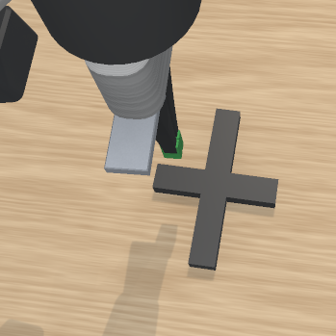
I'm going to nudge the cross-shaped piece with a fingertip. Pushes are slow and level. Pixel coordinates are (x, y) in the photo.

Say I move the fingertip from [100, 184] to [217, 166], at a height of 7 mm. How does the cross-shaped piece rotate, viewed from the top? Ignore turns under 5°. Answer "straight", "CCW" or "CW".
CW
